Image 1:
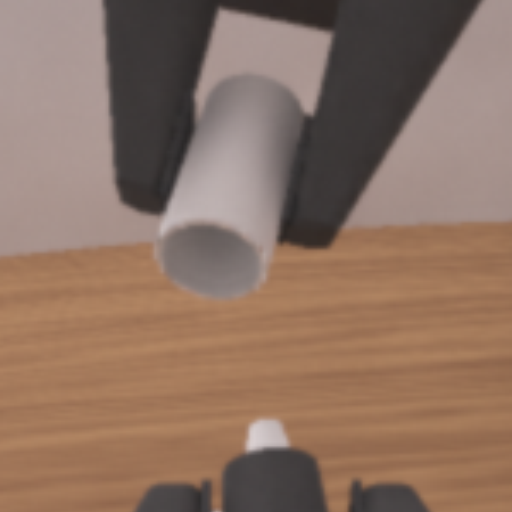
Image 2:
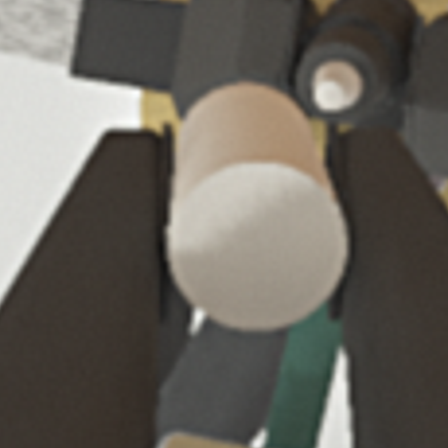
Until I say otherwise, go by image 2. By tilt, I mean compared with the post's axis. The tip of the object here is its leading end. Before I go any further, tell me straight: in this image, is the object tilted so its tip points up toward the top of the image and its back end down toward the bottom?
No

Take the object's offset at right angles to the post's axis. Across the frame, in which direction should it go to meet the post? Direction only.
right

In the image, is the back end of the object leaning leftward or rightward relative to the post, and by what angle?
Rightward, 16°
